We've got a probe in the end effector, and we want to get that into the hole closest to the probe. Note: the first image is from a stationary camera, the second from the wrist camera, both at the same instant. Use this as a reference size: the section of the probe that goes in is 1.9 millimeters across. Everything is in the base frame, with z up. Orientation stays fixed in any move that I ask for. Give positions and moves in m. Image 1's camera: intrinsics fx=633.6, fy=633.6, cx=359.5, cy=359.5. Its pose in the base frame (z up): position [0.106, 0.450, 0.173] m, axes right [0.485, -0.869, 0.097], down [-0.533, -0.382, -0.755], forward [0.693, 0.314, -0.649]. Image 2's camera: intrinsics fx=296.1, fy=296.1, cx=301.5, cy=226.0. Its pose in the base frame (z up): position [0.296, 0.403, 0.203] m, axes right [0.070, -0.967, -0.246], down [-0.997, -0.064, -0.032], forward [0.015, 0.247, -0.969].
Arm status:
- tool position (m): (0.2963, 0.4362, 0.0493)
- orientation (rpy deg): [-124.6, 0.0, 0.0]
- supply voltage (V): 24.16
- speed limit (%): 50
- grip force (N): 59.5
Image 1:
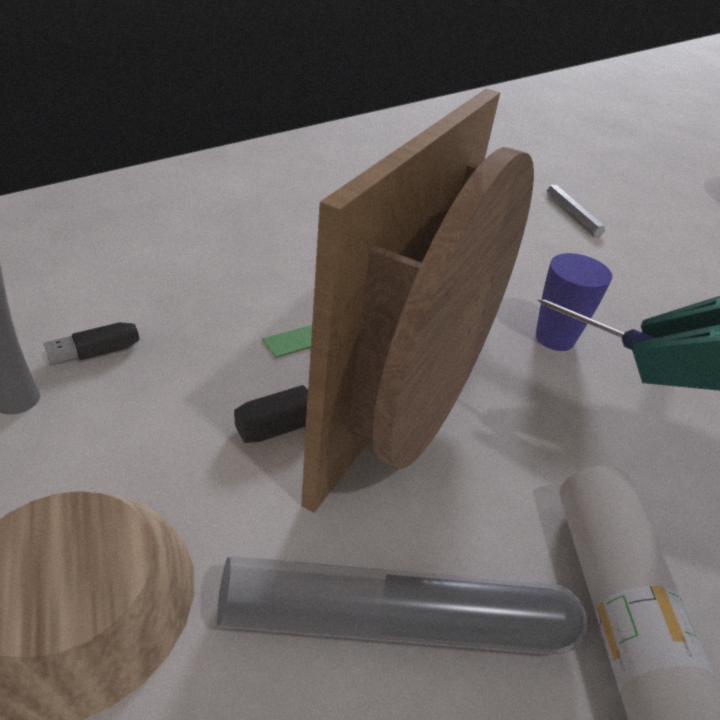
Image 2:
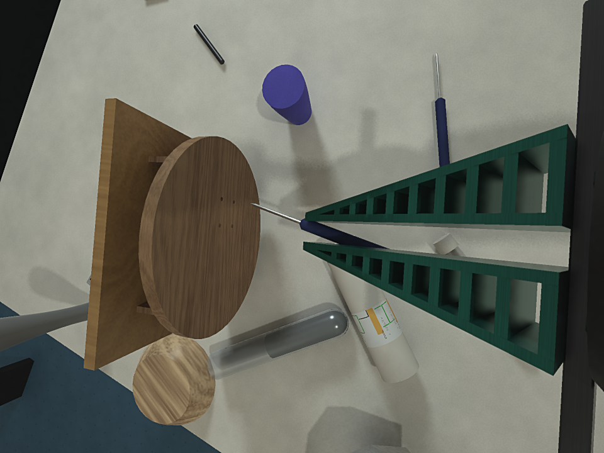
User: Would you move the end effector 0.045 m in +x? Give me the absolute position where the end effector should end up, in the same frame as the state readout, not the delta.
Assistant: (0.3413, 0.4362, 0.0493)

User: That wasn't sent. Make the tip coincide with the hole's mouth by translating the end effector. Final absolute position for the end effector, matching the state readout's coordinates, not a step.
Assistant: (0.2980, 0.4545, 0.0498)
